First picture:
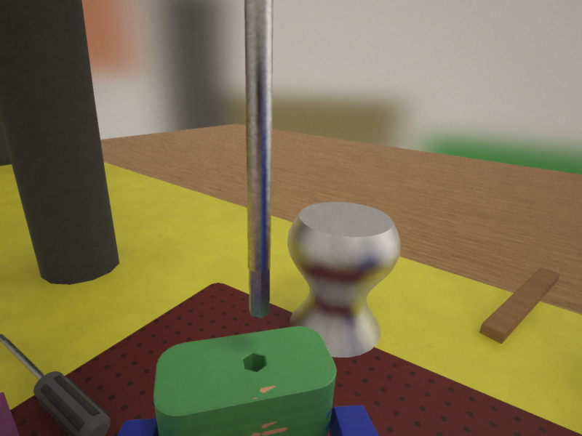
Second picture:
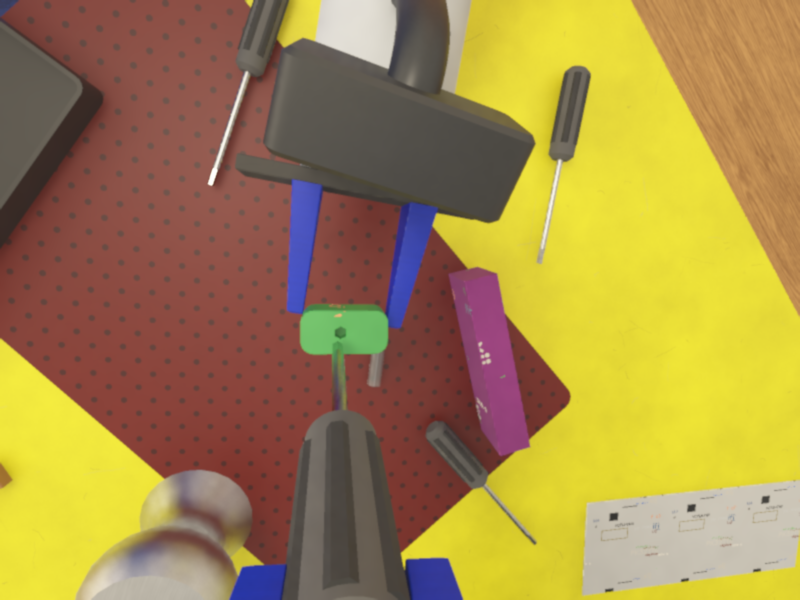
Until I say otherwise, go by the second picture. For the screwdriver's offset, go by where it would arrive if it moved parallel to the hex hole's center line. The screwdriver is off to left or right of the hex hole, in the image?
Left
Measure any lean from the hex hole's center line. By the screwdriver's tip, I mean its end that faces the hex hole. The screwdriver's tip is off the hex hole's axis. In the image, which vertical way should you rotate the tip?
Down
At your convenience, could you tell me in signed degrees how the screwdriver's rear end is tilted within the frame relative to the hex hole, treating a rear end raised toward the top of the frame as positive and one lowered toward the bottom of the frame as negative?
-3.8°
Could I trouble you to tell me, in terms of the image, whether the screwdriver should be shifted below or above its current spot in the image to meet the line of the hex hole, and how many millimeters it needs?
Above, 2.9 mm
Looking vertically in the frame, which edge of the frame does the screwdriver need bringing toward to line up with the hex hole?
The top edge
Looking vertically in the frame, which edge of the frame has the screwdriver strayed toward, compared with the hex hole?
The bottom edge
